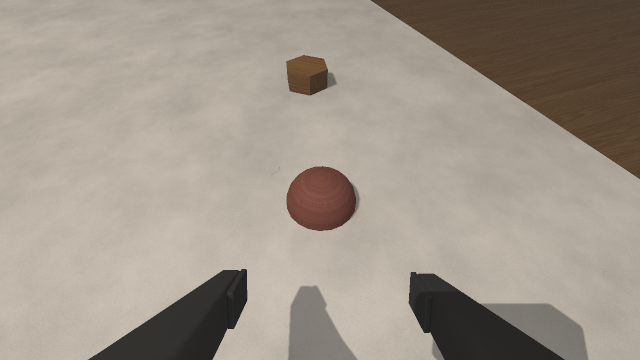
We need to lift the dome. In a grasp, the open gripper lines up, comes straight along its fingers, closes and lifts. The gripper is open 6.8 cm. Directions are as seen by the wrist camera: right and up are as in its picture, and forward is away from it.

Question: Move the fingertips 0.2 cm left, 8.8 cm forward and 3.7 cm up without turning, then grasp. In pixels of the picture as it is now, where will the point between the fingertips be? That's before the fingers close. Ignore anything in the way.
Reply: [322, 189]

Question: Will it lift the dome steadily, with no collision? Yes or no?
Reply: Yes

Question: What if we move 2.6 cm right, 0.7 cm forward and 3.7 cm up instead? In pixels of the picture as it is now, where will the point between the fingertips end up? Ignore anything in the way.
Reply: [386, 196]

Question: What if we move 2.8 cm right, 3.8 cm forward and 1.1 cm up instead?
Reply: [376, 241]

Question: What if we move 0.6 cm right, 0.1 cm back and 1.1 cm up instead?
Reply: [342, 261]

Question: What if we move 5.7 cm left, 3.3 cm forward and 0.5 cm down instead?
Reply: [219, 272]

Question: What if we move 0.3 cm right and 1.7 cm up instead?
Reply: [335, 246]

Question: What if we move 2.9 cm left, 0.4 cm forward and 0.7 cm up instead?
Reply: [261, 265]

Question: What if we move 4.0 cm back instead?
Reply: [332, 337]
